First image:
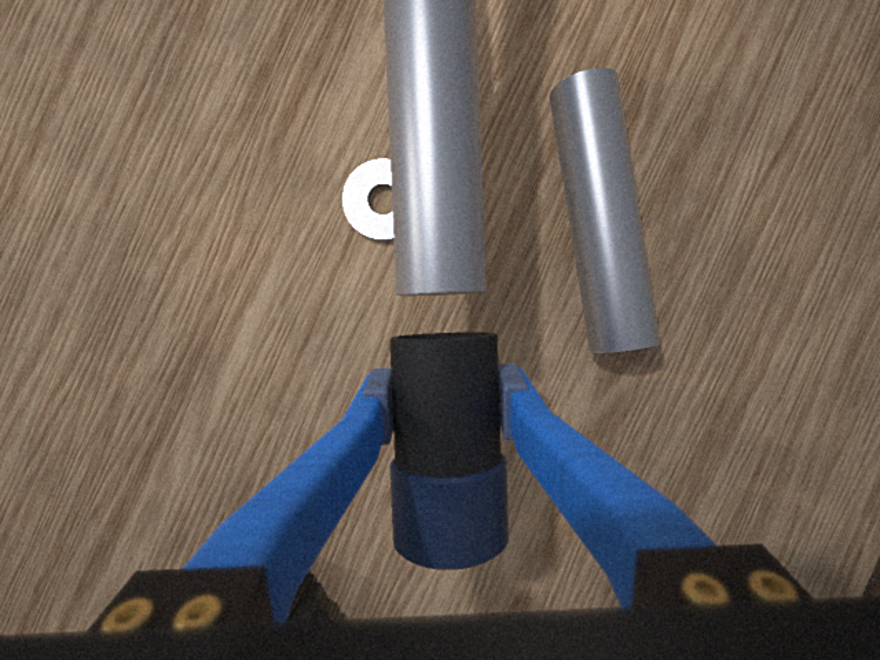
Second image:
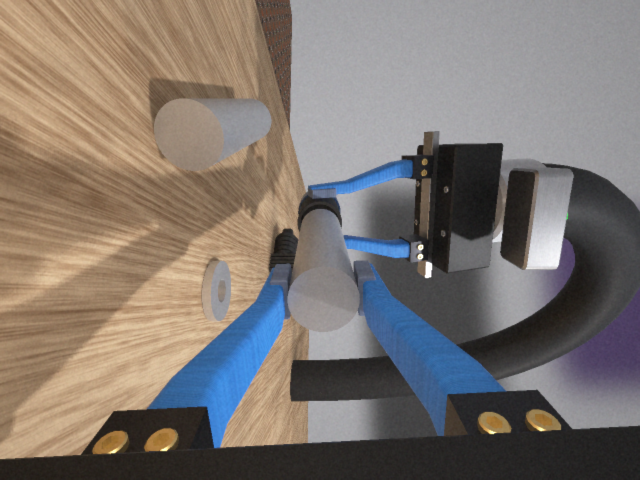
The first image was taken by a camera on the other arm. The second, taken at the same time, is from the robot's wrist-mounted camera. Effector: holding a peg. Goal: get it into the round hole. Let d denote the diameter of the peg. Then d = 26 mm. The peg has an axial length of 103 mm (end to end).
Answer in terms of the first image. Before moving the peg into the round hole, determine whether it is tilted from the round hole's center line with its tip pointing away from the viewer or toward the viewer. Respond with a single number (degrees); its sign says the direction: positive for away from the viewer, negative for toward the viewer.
0
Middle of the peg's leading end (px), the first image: [441, 293]
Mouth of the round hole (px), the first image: [443, 335]
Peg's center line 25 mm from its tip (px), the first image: [437, 206]
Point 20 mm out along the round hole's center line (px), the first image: [441, 266]
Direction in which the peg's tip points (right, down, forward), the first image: [0.04, 1.00, 0.04]
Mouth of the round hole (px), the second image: [319, 223]
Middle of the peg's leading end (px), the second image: [320, 228]
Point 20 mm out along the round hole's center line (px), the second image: [320, 230]
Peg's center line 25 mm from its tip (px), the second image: [321, 238]
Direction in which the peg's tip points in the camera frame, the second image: [-0.03, -0.29, 0.96]
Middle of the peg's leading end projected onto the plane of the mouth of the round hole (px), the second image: [320, 223]
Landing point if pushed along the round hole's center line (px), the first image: [442, 335]

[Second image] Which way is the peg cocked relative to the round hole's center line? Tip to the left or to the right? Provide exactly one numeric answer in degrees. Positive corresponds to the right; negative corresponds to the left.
0
